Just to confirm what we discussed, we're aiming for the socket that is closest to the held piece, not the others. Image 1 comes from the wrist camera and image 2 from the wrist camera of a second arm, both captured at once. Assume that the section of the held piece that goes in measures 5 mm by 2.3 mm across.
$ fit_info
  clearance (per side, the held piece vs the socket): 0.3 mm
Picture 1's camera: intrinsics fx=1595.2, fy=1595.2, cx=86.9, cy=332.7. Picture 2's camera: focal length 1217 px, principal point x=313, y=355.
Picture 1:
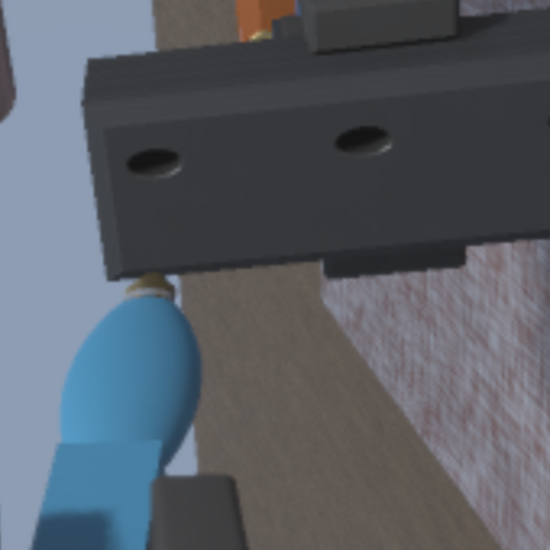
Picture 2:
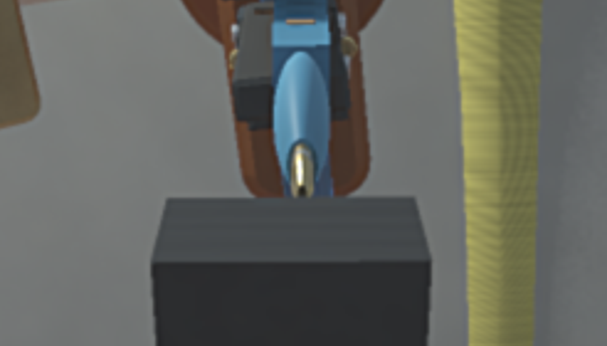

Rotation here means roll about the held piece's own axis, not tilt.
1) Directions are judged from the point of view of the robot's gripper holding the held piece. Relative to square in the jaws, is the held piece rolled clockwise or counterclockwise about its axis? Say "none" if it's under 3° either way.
Counterclockwise
